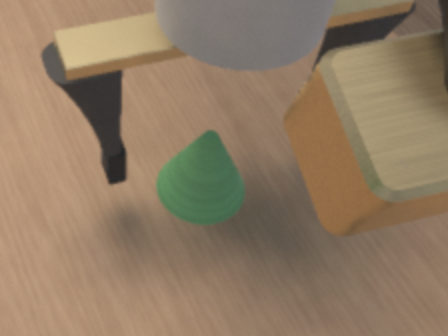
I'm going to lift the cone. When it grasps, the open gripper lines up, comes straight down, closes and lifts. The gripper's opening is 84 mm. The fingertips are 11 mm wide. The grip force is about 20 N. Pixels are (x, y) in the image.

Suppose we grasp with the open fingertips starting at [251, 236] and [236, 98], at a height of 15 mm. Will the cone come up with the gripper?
No
